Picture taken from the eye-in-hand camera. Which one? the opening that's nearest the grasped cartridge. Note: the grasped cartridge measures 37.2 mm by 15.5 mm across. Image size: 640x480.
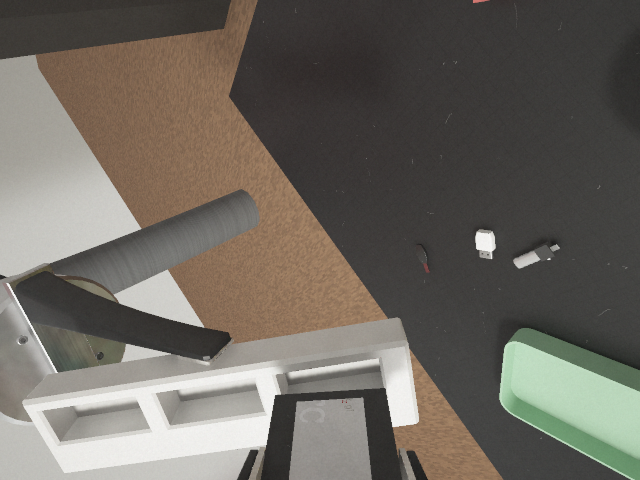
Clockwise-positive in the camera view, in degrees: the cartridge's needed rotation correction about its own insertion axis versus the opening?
-6°
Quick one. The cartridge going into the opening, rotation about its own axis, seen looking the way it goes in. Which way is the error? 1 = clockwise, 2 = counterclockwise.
1
